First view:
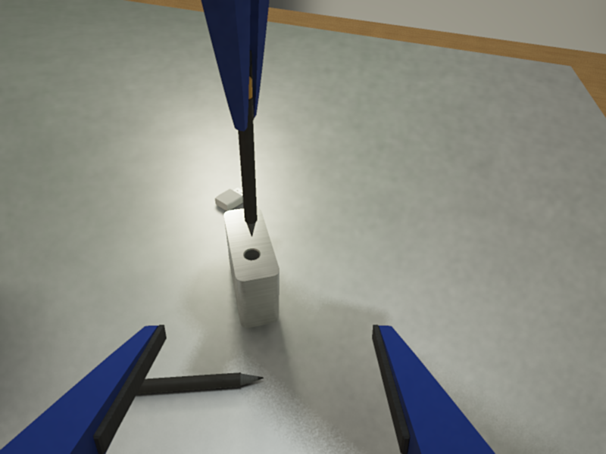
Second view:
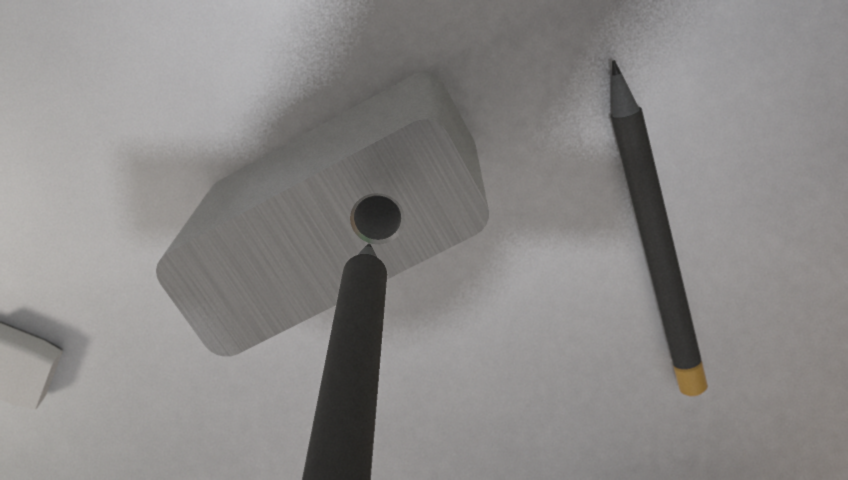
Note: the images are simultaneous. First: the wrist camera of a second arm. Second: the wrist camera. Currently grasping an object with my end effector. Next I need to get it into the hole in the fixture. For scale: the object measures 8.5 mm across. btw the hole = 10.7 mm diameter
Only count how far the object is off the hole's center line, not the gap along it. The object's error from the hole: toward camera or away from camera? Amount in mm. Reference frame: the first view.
Away from camera, 0.8 mm.
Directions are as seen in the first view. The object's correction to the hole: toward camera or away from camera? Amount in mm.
Toward camera, 0.8 mm.
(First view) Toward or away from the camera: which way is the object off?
Away from the camera
